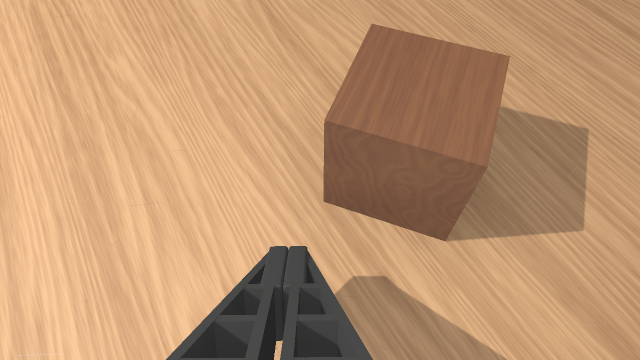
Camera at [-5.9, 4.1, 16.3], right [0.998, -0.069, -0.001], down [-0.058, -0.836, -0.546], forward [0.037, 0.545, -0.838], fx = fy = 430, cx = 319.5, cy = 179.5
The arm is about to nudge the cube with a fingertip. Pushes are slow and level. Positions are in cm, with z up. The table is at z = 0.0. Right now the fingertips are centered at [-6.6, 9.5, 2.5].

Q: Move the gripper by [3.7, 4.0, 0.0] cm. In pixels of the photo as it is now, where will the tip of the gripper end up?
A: [381, 165]

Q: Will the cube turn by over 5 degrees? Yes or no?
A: No
